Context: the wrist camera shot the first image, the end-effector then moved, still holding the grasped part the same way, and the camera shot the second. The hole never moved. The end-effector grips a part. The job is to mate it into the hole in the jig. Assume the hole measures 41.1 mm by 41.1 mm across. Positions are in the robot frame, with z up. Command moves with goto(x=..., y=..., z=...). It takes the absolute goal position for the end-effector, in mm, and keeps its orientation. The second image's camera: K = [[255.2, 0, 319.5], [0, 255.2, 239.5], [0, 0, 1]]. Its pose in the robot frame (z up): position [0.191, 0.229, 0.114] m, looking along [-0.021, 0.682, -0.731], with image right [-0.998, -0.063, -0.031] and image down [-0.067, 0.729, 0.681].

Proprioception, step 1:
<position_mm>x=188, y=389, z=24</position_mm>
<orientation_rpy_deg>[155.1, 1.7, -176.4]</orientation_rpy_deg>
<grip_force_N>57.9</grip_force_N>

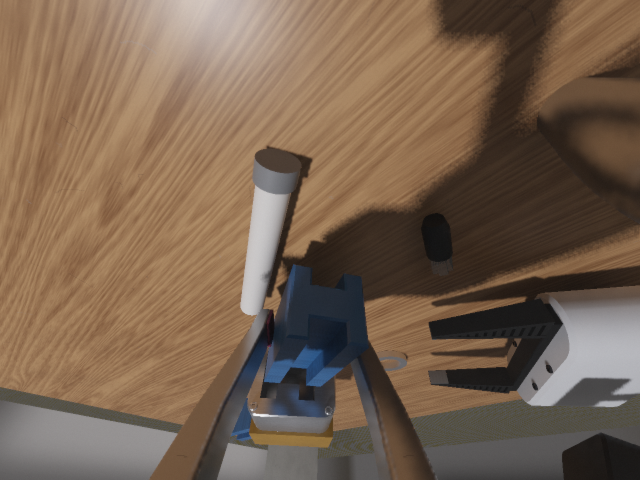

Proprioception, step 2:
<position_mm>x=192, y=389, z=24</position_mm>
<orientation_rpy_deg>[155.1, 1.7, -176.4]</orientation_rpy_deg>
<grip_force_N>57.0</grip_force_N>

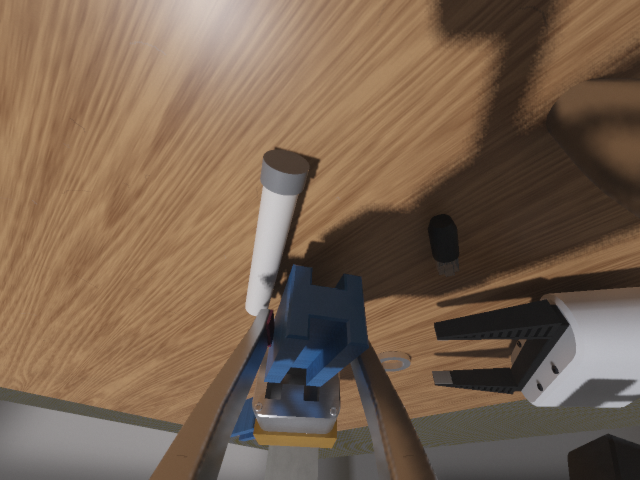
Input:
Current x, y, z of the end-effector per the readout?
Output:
x=192, y=389, z=24
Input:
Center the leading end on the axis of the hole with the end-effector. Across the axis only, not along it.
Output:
goto(x=192, y=389, z=26)
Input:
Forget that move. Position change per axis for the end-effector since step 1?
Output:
x=4, y=0, z=0
